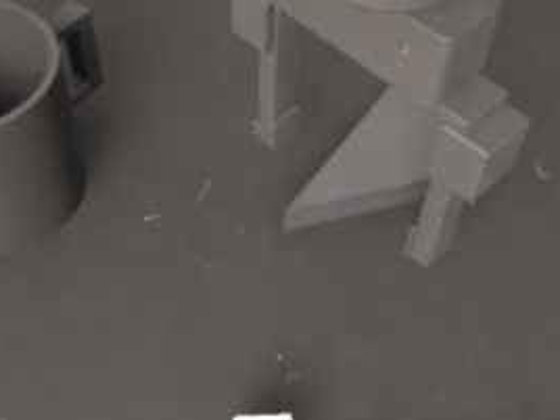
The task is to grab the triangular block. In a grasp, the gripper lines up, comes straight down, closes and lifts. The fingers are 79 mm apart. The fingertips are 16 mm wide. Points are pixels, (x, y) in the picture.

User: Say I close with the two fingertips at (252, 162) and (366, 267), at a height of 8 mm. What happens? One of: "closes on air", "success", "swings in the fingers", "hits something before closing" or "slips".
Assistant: success
